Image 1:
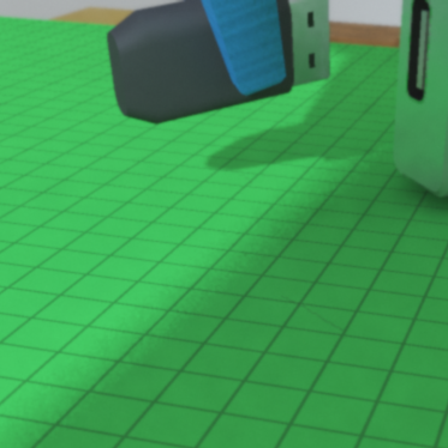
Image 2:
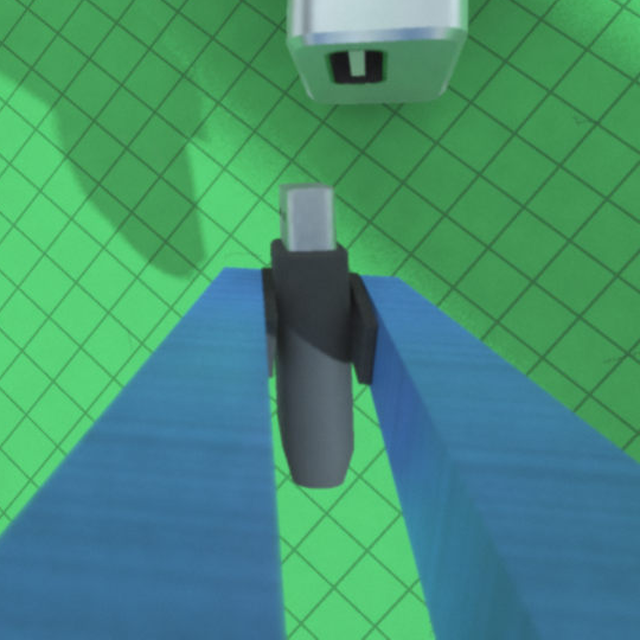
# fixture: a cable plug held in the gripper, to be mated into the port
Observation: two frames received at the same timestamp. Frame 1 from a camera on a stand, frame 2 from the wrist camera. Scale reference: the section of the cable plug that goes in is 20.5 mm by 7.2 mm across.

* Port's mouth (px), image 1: [418, 50]
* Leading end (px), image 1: [322, 30]
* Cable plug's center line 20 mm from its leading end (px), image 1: [234, 49]
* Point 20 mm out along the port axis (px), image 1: [332, 54]
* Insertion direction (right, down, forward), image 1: [0.92, -0.13, 0.38]
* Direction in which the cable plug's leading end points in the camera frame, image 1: [0.90, -0.28, 0.35]
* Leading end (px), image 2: [304, 185]
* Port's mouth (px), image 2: [357, 68]
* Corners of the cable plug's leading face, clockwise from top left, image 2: [277, 183], [320, 181], [336, 187], [285, 189]
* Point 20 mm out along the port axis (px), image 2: [355, 193]
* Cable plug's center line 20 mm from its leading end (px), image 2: [309, 311]
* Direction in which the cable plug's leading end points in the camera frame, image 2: [-0.05, -1.00, -0.08]
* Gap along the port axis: 19.1 mm
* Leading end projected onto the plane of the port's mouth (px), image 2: [306, 64]
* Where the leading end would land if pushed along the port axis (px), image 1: [402, 27]
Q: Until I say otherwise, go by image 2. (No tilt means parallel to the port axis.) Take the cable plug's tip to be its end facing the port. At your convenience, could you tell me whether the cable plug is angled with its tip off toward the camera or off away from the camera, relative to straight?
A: Toward
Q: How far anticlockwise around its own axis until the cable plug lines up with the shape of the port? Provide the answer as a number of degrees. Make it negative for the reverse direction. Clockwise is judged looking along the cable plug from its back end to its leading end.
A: 10
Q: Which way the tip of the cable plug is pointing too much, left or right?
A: It points too much to the left.
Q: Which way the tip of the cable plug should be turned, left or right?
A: It should be turned to the right.
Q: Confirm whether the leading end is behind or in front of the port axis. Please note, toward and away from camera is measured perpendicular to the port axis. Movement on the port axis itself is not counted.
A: In front
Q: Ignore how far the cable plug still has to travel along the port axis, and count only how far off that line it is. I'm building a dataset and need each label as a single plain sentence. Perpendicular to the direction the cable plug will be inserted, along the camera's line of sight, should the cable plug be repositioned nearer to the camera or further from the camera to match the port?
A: It should be repositioned further from the camera.
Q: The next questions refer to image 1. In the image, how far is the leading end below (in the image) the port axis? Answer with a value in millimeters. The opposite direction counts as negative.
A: -5.0
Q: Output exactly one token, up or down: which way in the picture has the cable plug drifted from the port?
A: up
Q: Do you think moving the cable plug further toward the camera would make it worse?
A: No
